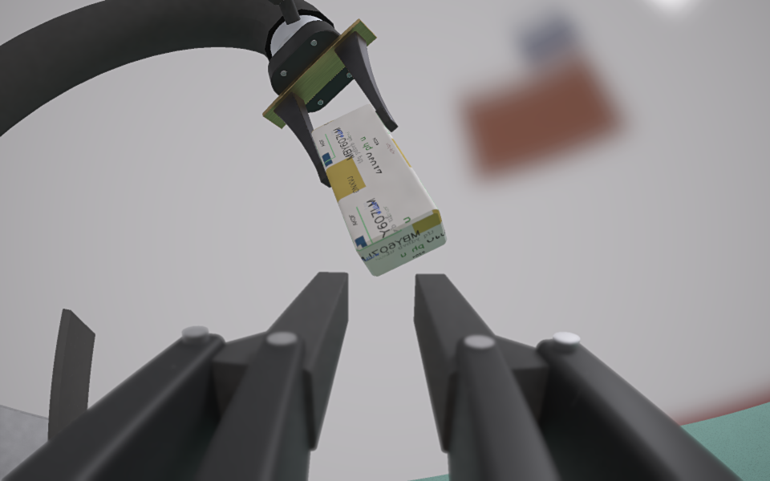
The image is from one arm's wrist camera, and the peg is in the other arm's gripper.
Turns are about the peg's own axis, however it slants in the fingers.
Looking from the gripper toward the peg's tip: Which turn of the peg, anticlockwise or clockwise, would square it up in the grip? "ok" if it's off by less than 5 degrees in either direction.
clockwise
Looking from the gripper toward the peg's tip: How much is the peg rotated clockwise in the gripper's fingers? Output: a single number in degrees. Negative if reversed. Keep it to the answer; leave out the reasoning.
-21
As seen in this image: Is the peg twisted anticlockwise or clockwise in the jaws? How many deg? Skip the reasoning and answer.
21 degrees clockwise
